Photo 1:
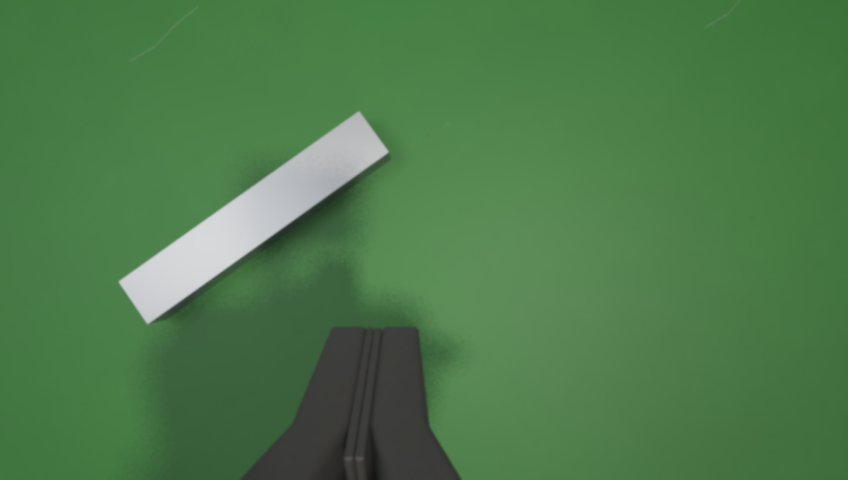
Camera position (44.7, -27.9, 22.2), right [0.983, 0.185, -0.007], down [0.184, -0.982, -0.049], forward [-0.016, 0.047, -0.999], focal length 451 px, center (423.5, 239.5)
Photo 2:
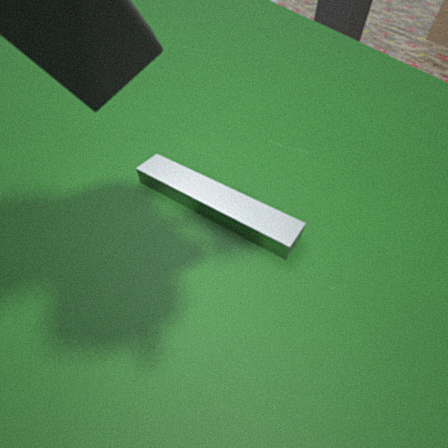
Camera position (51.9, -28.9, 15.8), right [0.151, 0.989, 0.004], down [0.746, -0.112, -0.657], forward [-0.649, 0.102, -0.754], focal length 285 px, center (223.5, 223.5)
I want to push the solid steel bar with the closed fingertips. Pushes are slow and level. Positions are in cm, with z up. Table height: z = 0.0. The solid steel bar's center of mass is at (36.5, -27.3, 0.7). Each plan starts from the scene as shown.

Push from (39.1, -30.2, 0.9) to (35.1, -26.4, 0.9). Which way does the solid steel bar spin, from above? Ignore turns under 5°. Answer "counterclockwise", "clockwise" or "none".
clockwise

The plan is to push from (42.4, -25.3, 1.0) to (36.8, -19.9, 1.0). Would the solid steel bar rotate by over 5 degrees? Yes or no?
Yes

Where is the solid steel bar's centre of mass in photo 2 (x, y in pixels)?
(213, 200)

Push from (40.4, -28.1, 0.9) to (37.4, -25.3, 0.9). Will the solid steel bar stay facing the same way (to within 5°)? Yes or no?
No

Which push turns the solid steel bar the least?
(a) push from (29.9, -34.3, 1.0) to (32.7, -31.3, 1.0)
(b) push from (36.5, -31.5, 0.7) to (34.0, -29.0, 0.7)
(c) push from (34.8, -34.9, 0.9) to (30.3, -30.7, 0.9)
(a)
